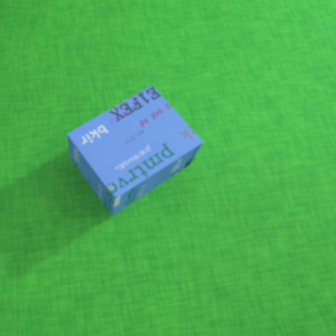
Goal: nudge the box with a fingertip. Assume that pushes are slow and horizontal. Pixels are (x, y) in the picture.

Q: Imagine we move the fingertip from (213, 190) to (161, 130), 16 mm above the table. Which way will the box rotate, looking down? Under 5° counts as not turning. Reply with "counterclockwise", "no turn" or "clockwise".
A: counterclockwise
